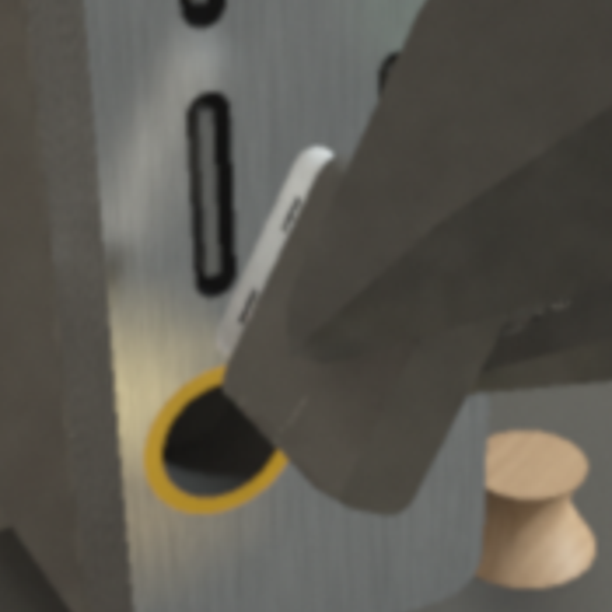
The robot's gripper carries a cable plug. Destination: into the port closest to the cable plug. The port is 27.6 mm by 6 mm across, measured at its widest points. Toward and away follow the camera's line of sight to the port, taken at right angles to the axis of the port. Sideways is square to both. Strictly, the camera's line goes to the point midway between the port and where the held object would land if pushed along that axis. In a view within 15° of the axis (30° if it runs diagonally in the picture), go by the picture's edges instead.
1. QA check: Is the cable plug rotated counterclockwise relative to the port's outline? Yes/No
No

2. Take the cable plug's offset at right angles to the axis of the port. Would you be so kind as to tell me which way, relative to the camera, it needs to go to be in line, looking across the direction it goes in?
Toward the camera

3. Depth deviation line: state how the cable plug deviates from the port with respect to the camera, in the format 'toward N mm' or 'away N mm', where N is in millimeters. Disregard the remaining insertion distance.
away 2 mm

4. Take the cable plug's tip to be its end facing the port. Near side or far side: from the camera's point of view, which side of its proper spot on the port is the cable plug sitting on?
Far side
